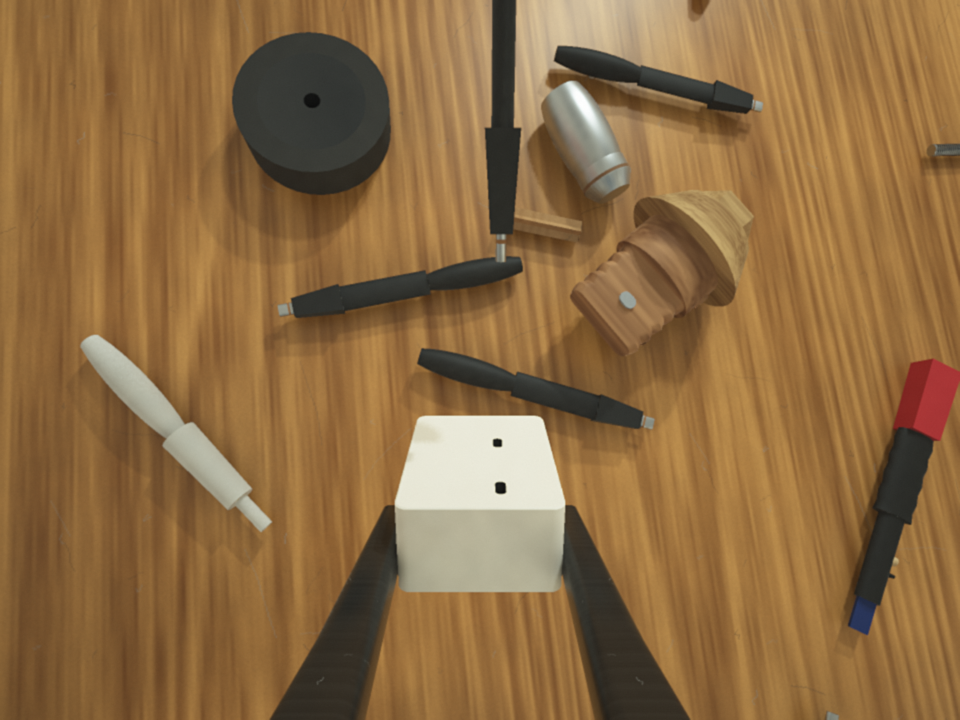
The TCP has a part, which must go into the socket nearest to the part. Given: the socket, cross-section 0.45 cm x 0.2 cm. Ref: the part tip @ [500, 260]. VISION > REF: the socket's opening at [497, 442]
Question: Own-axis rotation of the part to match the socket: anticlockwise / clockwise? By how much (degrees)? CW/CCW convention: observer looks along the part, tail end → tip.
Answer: Anticlockwise, 1°
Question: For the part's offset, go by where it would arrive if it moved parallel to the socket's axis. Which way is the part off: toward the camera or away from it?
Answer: Toward the camera, 6 mm.
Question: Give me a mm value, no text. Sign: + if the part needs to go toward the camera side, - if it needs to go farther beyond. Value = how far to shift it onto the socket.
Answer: -6
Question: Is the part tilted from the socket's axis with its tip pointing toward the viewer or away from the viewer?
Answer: Away
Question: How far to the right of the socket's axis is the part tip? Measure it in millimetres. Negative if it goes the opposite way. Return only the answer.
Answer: 0
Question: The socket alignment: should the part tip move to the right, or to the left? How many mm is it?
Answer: 0 mm
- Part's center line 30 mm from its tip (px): [503, 68]
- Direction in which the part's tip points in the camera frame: [0.00, 0.95, 0.33]
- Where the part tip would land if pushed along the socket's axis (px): [498, 456]
